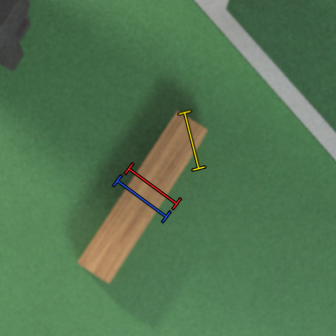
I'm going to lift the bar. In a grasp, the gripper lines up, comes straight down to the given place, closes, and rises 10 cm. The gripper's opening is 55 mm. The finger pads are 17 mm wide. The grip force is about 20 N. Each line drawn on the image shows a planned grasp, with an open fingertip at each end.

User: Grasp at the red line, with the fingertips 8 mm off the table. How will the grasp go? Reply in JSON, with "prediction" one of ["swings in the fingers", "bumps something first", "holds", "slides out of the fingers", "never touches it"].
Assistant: {"prediction": "holds"}
